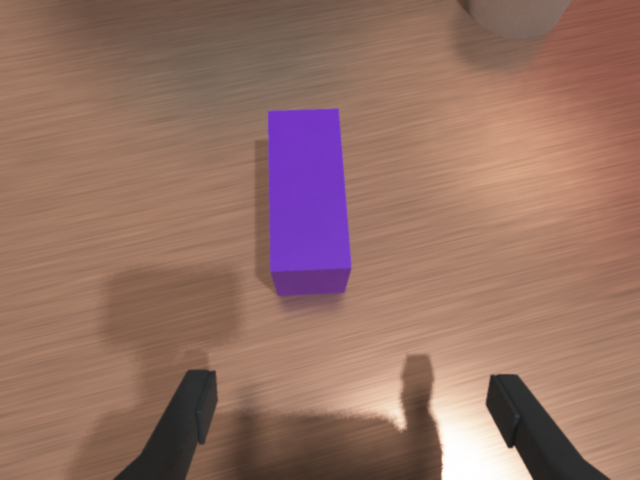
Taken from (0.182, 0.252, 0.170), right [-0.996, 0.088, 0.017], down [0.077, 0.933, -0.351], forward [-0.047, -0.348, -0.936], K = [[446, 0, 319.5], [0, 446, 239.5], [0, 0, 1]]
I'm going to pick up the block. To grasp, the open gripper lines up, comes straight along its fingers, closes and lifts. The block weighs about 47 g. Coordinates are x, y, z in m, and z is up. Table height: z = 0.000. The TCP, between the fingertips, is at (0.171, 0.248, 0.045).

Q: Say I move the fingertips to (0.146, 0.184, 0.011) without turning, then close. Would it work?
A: No.
